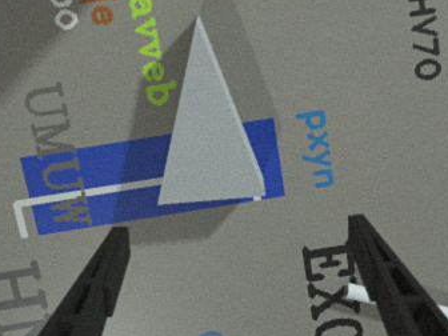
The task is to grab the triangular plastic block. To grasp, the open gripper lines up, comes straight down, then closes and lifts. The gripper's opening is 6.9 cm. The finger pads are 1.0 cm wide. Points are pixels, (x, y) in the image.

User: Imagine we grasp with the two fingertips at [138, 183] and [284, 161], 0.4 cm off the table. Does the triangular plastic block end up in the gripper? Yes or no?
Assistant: Yes
